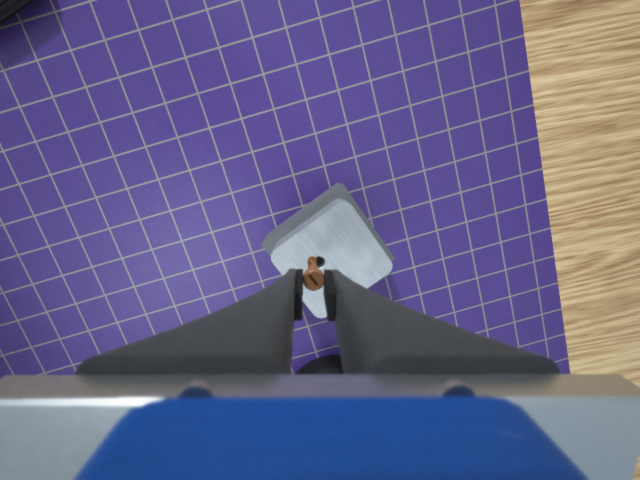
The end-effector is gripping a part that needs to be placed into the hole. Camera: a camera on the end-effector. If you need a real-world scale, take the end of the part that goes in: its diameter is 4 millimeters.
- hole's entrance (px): (319, 262)
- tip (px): (312, 260)
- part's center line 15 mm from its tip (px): (312, 270)
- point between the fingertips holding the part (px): (313, 280)
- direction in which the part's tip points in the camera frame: [-0.05, -0.20, 0.98]
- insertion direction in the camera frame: [-0.04, -0.20, 0.98]
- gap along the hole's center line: 9.6 mm
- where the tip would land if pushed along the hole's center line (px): (311, 254)
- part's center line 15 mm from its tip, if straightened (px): (312, 270)
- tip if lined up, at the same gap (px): (319, 268)

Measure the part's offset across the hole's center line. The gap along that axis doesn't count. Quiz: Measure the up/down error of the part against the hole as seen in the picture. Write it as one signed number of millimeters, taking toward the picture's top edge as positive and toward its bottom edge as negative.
+3.7 mm

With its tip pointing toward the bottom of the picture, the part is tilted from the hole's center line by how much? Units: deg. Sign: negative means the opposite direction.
0

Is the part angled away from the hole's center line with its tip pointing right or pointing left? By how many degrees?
0°
